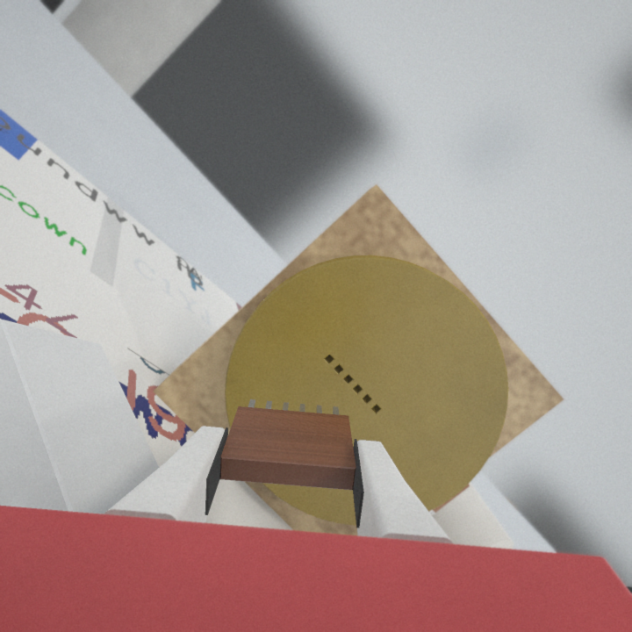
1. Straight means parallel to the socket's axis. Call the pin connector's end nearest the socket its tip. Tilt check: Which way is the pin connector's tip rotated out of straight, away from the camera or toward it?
The tip is rotated 3° toward the camera.
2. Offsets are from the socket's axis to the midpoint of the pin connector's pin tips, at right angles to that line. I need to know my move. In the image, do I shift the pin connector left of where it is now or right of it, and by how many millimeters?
Right of it, 19.2 mm
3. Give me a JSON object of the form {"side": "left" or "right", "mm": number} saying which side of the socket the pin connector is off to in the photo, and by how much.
{"side": "left", "mm": 19.2}
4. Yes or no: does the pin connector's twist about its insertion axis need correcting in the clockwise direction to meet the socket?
Yes
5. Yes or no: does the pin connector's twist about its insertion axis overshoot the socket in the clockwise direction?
No
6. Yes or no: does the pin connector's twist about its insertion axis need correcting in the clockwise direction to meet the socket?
Yes
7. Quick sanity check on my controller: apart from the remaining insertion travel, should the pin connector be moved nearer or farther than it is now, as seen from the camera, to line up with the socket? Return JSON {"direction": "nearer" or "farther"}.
{"direction": "farther"}
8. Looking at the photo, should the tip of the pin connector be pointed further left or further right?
It should be pointed further right.
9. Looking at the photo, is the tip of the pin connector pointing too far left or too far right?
It's pointing too far left.
